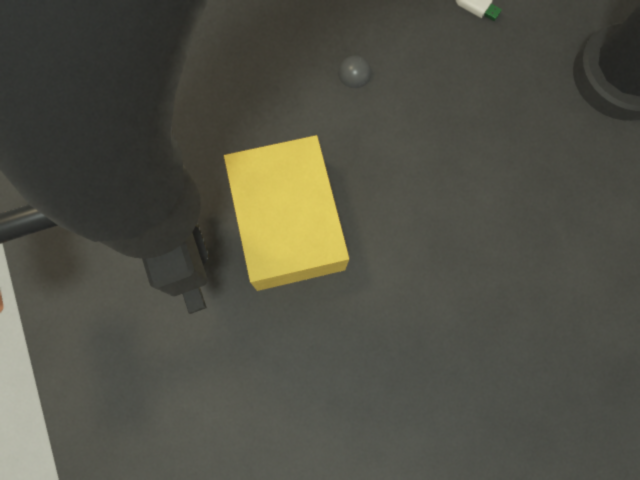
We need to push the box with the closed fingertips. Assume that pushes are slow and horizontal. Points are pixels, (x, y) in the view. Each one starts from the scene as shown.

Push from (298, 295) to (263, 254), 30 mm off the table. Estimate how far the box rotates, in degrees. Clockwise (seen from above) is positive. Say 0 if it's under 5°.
18

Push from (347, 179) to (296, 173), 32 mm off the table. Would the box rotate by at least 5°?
Yes

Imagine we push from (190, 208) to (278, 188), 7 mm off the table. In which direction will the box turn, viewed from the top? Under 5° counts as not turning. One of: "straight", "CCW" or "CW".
CW

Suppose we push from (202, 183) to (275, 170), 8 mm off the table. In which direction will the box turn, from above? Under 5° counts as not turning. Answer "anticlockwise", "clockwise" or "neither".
clockwise

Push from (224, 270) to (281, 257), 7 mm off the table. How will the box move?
It slides, and turns counterclockwise by about 25° (seen from above).

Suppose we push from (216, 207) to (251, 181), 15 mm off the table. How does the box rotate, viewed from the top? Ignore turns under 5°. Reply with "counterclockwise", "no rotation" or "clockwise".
clockwise

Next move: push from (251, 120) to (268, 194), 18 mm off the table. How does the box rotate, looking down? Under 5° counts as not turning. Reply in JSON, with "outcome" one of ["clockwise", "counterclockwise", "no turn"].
{"outcome": "counterclockwise"}

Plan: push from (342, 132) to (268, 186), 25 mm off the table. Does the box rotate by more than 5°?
Yes

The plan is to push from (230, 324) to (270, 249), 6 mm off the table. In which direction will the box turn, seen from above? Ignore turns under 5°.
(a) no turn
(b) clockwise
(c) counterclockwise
c

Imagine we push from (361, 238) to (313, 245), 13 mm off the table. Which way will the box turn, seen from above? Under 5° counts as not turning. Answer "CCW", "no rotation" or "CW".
CW
